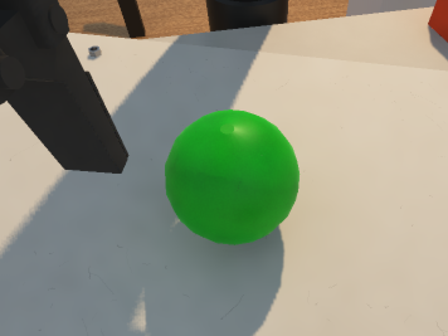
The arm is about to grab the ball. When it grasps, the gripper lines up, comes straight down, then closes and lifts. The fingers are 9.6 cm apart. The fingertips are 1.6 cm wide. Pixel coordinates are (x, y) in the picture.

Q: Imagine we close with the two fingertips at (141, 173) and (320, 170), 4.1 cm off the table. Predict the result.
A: It's held firmly, and lifts cleanly.
